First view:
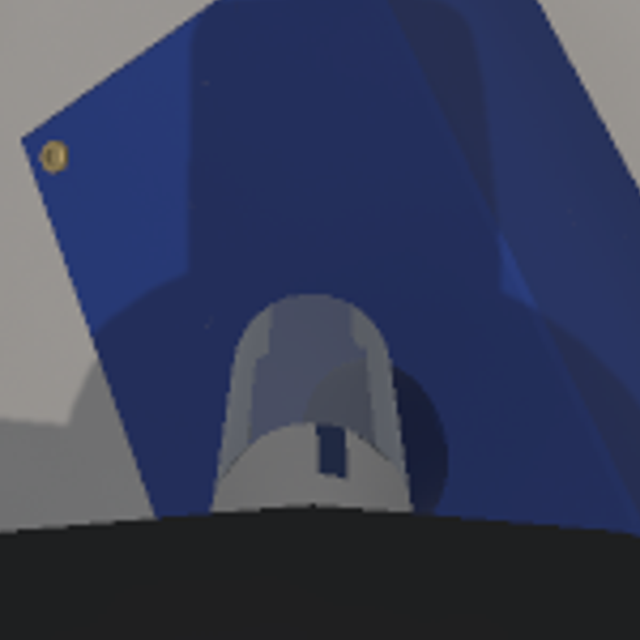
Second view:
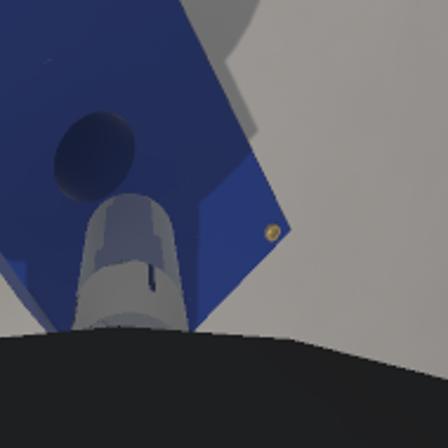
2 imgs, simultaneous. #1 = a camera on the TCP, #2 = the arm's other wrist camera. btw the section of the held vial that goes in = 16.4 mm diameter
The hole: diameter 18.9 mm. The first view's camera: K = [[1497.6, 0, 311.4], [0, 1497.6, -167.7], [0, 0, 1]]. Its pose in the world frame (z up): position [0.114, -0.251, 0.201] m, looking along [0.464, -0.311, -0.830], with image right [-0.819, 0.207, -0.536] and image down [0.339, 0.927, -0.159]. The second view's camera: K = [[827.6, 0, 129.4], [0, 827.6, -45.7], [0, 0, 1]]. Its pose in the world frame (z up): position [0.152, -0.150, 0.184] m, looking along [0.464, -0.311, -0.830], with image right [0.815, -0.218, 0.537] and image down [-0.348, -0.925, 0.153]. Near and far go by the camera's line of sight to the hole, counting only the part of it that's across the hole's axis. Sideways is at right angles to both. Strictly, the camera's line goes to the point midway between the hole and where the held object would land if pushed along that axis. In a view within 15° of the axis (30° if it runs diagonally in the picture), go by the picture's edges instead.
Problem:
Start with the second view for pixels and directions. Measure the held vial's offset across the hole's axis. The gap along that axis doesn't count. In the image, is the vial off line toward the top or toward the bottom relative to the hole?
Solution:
Toward the bottom
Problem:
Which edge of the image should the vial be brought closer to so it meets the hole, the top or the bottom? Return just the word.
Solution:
top
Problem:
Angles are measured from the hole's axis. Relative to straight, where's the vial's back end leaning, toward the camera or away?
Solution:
It's leaning toward the camera.
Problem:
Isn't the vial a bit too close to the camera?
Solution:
No
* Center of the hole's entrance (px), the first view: (372, 448)
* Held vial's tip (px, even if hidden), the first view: (311, 368)
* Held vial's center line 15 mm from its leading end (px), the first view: (311, 425)
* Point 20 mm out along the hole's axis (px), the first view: (272, 484)
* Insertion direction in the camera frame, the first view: [0.54, 0.16, 0.83]
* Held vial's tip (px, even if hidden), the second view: (129, 234)
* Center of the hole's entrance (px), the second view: (95, 156)
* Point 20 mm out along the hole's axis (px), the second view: (151, 196)
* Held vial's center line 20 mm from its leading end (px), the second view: (129, 275)
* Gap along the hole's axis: 13.8 mm
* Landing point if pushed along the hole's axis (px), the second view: (93, 205)
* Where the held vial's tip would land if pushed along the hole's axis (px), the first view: (377, 351)
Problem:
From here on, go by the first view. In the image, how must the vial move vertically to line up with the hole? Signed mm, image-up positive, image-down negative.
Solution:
-9.5 mm
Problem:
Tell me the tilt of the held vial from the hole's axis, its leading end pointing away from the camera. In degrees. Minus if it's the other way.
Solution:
28
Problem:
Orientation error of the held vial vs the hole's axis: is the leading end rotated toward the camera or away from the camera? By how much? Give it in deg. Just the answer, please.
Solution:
Away, 28°
